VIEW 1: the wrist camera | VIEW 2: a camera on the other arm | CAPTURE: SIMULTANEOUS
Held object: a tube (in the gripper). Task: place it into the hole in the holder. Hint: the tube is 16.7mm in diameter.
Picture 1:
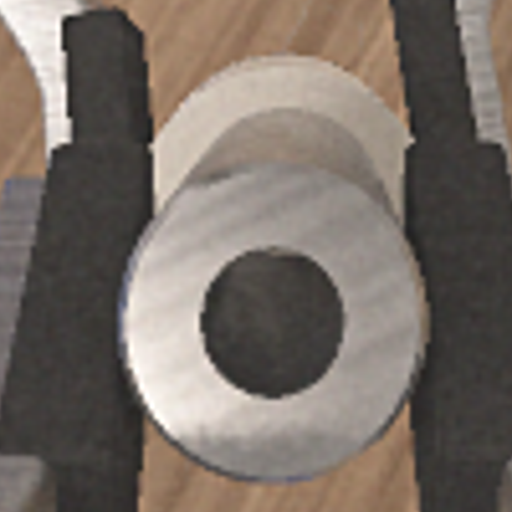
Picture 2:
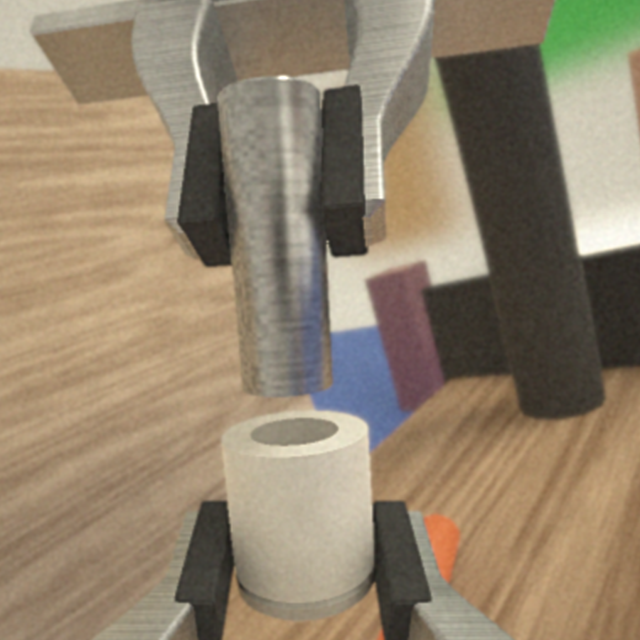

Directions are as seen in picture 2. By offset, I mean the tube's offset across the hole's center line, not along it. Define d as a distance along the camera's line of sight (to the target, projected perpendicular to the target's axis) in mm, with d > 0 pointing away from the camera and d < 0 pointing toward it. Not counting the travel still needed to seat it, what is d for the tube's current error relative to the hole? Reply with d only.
-2.6

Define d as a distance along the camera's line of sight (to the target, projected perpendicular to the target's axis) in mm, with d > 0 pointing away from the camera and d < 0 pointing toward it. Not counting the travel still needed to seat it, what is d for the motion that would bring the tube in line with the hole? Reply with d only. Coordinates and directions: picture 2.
2.6

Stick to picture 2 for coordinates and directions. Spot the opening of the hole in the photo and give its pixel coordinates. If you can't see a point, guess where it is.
(294, 430)

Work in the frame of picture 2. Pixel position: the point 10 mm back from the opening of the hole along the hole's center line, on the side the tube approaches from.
(290, 379)

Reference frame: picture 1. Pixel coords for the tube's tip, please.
(286, 208)

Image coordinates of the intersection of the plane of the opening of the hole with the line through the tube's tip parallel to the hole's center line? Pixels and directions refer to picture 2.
(291, 435)

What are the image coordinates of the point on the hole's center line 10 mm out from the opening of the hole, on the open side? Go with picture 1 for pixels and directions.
(284, 242)

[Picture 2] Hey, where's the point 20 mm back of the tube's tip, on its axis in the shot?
(280, 274)

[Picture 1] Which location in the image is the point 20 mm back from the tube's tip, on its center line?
(281, 243)

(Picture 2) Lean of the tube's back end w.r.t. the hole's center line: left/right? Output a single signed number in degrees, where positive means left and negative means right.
-1

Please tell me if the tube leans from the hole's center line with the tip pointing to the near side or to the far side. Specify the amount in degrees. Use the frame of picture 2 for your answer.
1 degree to the far side

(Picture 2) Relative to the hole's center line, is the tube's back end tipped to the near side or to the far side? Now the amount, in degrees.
1 degree to the near side

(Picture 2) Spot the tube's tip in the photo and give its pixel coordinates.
(287, 385)

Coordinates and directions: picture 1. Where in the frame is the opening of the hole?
(284, 224)

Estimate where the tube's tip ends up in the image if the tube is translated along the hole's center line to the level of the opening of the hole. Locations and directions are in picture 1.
(285, 194)

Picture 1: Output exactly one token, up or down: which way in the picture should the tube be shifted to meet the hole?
down

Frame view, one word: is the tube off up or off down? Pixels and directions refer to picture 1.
up
